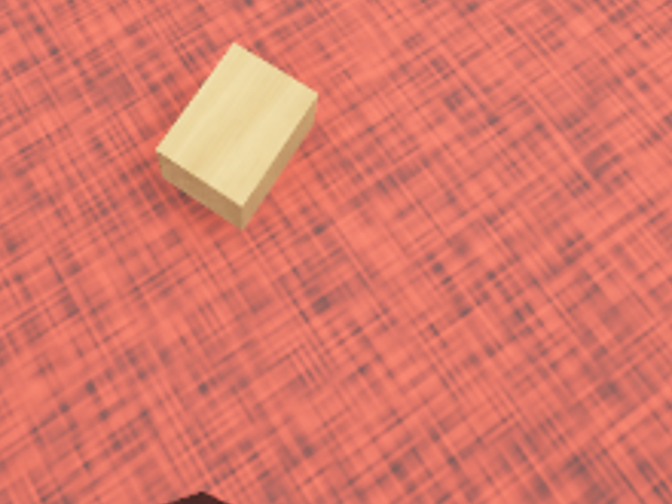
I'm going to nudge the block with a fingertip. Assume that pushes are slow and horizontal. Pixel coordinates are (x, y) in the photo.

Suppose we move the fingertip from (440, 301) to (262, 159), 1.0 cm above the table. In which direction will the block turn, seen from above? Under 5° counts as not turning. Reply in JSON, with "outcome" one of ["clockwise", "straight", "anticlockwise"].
{"outcome": "straight"}
